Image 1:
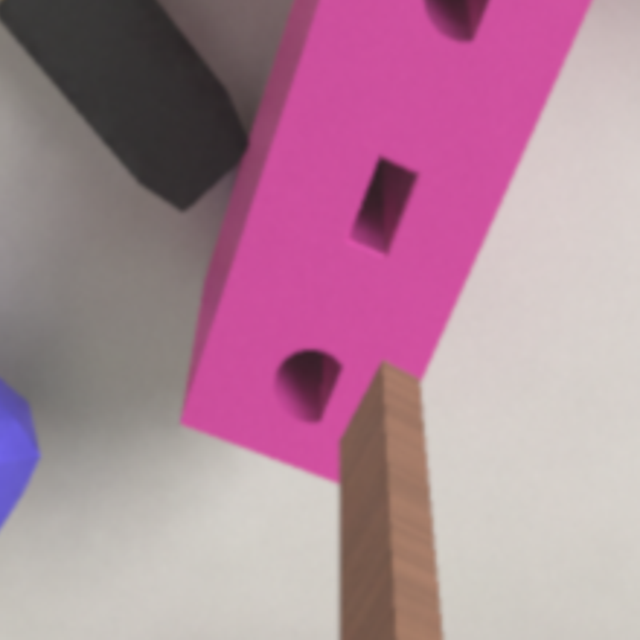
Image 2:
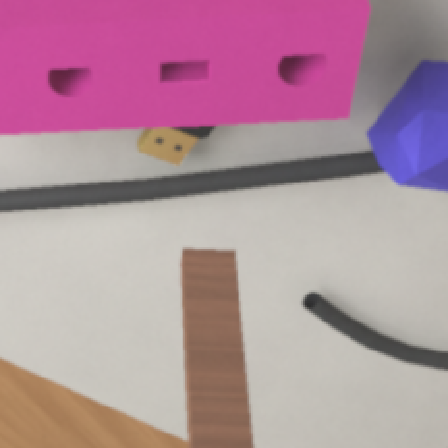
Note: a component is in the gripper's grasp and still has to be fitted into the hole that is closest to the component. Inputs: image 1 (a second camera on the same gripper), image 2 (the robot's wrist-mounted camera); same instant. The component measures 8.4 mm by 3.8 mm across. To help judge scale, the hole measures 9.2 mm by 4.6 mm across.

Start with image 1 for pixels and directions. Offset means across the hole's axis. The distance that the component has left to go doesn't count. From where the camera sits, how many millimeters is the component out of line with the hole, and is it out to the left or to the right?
1 mm, to the left
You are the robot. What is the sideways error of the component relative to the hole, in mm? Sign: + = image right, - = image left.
-1 mm
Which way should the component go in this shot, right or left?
It should go right.
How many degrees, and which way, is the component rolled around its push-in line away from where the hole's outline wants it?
5.4° clockwise.
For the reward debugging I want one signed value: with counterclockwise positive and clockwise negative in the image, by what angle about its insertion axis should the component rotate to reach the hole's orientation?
5.4°
